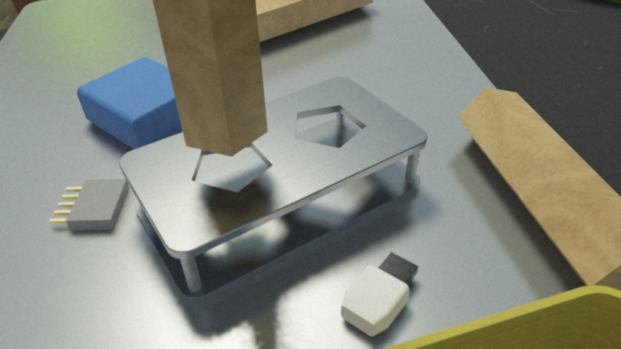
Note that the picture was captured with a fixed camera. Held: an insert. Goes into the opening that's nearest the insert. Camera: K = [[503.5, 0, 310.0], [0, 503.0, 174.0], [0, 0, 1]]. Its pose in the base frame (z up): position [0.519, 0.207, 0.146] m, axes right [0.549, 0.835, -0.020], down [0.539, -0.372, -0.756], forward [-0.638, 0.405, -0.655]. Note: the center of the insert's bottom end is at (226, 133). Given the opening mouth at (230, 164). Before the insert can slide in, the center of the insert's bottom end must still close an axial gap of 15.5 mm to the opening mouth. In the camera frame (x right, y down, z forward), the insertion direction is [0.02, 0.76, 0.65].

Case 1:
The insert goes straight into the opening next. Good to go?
Yes. It's lined up and straight, so guide it straight in.

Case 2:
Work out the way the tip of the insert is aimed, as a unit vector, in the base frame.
[0.00, 0.00, -1.00]

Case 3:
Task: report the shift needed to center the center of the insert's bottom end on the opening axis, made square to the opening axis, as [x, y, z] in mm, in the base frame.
[-0.2, 0.0, 0.0]

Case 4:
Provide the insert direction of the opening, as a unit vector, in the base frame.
[0.00, 0.00, -1.00]

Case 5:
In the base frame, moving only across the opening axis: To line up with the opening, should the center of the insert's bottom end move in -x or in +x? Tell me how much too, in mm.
-x, 0.2 mm

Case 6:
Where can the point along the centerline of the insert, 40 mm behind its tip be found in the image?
(210, 36)

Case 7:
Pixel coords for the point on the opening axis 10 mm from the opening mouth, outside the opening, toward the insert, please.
(227, 144)

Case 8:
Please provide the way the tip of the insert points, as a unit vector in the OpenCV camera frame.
[0.02, 0.76, 0.65]

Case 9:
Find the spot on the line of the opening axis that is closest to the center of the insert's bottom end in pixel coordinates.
(225, 133)

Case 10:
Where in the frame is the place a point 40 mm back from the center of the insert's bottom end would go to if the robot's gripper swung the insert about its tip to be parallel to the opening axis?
(210, 36)

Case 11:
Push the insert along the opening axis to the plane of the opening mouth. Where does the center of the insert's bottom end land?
(231, 164)
